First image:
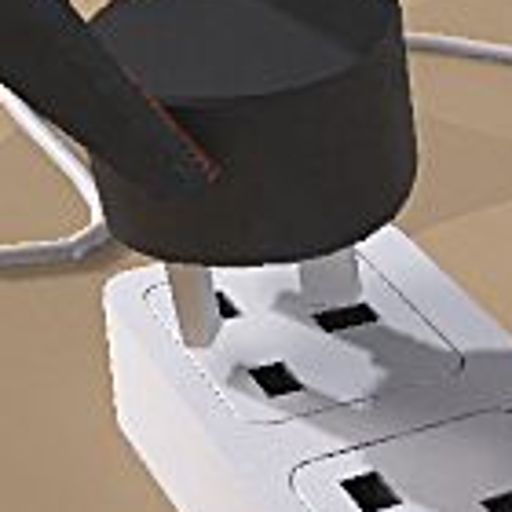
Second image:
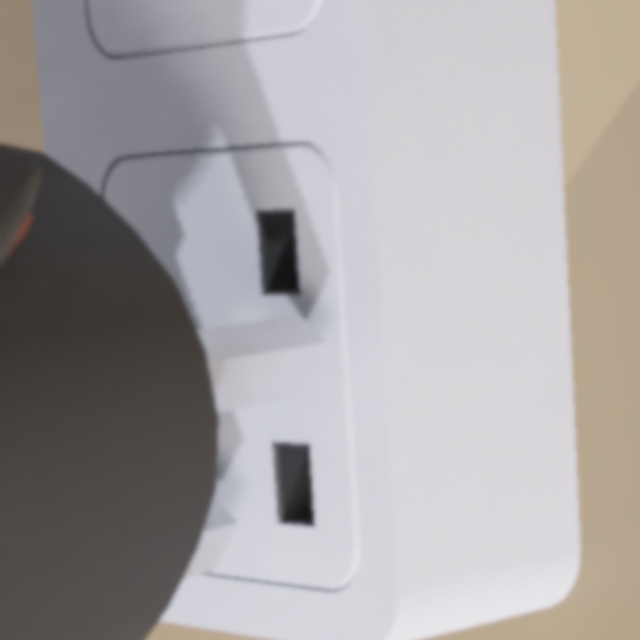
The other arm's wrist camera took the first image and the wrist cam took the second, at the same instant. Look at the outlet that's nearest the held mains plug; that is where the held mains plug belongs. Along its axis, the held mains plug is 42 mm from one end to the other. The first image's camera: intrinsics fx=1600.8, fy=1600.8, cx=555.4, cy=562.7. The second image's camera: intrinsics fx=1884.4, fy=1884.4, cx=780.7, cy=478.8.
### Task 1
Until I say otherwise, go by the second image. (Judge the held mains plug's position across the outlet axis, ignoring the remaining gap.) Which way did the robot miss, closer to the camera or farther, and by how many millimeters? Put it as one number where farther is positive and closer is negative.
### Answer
-2.3 mm

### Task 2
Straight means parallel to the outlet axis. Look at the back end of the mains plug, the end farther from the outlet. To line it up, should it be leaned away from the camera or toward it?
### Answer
Away

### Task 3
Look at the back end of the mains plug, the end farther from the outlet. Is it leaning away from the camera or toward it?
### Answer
Toward it

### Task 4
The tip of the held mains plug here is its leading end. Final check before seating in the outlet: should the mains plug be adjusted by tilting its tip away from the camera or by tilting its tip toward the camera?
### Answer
It should be adjusted by tilting its tip 6.8° toward the camera.

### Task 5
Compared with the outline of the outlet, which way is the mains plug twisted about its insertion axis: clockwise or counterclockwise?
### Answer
It's twisted clockwise.

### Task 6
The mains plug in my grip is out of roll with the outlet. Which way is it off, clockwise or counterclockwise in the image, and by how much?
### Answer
Clockwise, by 38.6°.

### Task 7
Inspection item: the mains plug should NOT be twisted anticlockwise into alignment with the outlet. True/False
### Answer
False

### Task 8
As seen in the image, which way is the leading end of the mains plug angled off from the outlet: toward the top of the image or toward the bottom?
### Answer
top

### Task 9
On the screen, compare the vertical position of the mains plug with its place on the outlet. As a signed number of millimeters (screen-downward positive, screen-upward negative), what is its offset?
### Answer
+1.2 mm

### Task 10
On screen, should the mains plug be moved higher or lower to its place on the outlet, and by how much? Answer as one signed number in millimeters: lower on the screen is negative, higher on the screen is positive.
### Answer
+1.2 mm

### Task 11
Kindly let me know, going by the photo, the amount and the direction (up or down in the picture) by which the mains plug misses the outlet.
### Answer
Down, 1.2 mm
